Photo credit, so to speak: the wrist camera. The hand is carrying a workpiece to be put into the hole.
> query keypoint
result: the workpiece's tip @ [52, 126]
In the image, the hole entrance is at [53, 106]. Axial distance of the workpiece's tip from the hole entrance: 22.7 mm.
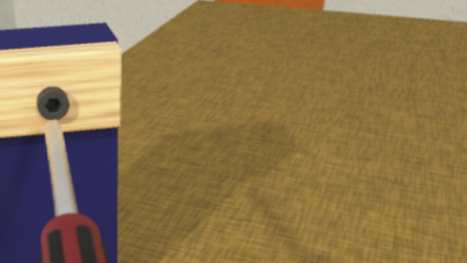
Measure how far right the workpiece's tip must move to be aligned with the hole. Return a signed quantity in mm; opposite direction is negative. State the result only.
3
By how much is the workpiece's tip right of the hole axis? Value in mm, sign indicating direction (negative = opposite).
-3
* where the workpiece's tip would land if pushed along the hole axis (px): [46, 104]
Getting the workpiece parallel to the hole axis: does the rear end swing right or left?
right
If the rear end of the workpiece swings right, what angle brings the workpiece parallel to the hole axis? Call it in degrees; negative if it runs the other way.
2
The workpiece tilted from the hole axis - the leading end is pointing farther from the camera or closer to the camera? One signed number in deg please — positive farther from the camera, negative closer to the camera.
3
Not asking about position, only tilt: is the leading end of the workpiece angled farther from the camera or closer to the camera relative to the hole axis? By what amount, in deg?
farther, 3°
